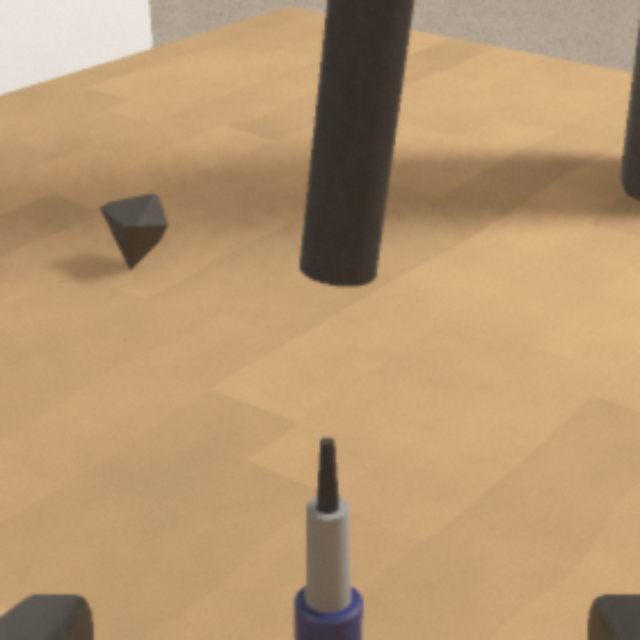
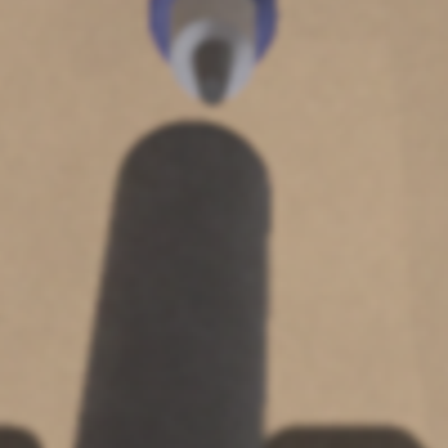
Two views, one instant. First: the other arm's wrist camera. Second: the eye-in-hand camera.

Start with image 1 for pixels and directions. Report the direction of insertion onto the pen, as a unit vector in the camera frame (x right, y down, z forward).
[-0.01, 0.83, 0.56]

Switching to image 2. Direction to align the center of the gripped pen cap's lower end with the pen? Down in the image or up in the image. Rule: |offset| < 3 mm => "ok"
ok

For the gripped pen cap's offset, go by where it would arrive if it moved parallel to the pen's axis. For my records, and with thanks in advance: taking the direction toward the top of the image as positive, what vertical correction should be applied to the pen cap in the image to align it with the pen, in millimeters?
+1 mm

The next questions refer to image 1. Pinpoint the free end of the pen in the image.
(327, 441)

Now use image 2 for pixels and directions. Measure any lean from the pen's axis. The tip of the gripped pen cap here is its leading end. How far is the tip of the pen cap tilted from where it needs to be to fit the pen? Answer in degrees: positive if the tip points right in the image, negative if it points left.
+2°

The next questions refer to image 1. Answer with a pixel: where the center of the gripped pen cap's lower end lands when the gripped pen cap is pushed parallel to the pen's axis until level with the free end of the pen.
(337, 442)

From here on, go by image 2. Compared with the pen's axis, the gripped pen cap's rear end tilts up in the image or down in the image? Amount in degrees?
8 degrees down

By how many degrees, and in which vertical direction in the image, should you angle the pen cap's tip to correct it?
8° down

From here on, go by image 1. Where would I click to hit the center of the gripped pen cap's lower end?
(337, 273)

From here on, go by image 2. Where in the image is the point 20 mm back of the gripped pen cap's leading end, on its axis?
(179, 337)

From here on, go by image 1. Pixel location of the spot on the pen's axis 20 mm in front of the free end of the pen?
(327, 297)

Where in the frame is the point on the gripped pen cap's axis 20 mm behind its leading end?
(358, 99)

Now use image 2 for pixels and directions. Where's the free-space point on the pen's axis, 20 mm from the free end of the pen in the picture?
(211, 166)

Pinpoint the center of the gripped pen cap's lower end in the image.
(193, 191)

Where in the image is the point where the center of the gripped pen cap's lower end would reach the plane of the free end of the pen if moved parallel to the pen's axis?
(196, 103)

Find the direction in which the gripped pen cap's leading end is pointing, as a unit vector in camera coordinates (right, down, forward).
[0.03, -0.36, 0.93]

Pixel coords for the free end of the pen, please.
(212, 92)

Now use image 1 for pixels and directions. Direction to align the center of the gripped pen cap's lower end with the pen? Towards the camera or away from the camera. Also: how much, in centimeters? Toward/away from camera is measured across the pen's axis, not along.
0.0 cm
